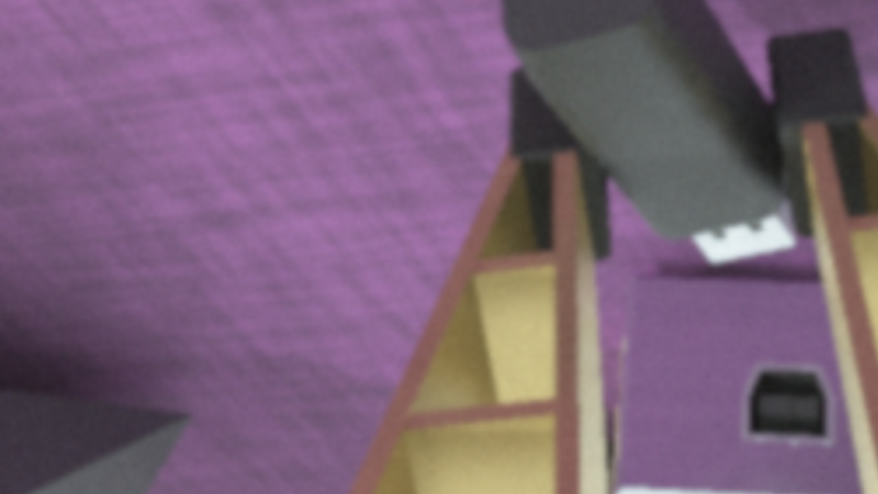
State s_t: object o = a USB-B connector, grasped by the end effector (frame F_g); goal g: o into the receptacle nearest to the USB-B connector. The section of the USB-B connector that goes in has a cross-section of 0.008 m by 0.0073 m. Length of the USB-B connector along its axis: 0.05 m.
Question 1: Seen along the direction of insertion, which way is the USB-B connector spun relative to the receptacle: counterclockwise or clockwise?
It's spun counterclockwise.

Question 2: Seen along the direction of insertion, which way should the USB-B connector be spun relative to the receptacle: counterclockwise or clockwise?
It should be spun clockwise.

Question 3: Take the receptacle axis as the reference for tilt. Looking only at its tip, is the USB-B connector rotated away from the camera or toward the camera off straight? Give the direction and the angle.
Away from the camera, 7°

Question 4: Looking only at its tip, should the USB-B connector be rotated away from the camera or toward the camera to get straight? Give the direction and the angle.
Toward the camera, 7°

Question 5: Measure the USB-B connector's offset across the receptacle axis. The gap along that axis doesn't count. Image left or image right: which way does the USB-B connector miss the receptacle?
Image left

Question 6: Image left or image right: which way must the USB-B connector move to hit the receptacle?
Image right

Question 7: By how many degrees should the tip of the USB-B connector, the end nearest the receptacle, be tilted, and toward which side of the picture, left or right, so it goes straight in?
14° to the left
